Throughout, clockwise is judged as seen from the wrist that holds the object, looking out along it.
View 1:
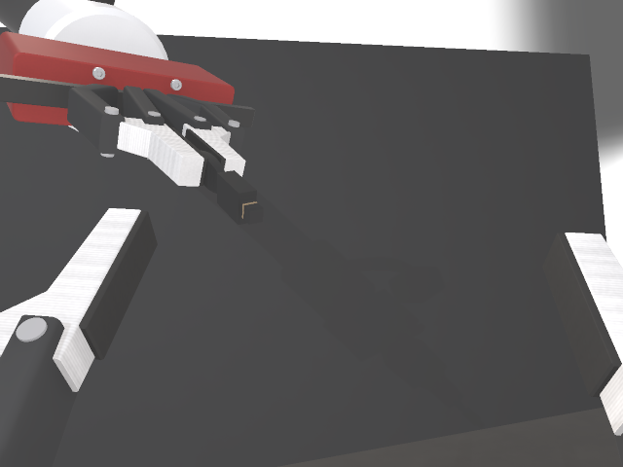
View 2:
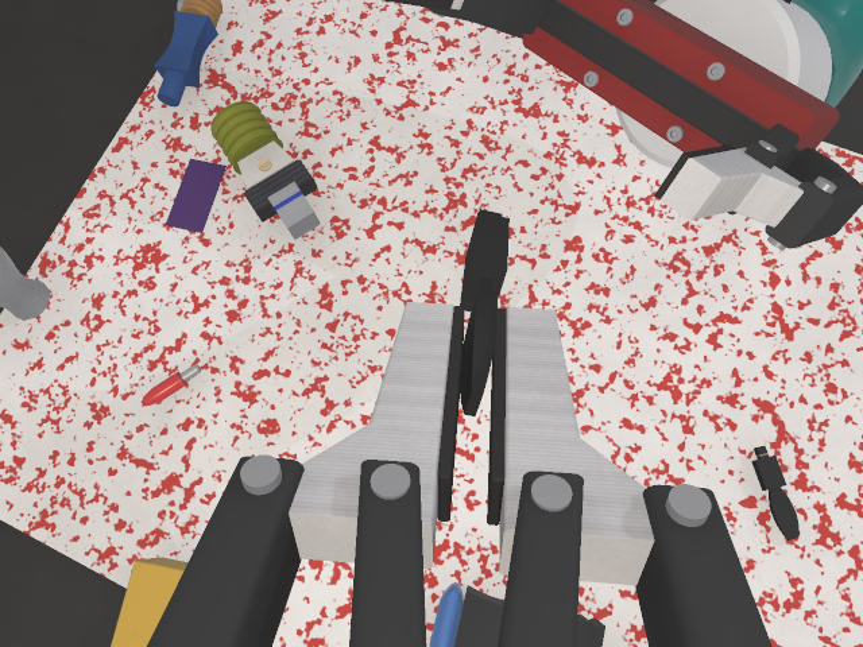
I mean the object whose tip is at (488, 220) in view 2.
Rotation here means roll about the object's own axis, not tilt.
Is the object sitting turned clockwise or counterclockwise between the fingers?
Clockwise
